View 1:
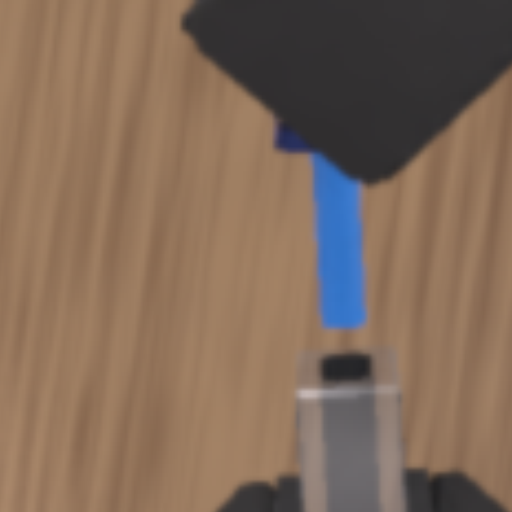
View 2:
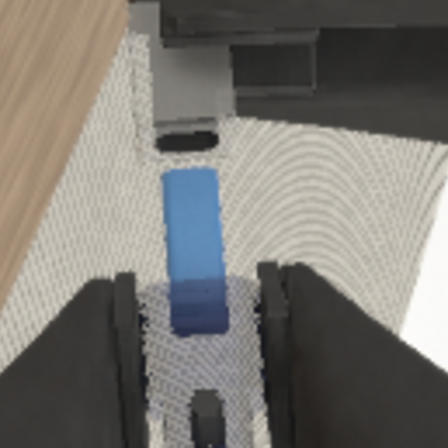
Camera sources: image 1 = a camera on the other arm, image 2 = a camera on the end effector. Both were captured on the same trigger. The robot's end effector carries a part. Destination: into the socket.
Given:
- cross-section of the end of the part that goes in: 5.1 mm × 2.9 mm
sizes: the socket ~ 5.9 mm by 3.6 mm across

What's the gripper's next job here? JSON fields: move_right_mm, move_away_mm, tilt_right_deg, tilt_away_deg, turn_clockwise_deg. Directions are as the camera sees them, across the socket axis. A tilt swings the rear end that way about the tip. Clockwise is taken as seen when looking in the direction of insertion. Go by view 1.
{"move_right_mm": 0.0, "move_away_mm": 0.0, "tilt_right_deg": 0, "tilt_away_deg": 0, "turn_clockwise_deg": 0}
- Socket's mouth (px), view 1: [346, 367]
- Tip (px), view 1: [343, 317]
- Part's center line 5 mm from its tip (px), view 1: [339, 245]
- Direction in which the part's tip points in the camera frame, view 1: [0.07, 0.92, 0.39]
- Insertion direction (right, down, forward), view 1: [0.07, 0.92, 0.39]
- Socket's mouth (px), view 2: [186, 142]
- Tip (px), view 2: [189, 175]
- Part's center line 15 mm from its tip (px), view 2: [200, 322]
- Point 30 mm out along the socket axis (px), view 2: [209, 443]
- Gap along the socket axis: 4 mm
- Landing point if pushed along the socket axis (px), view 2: [186, 142]
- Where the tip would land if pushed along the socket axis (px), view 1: [346, 367]
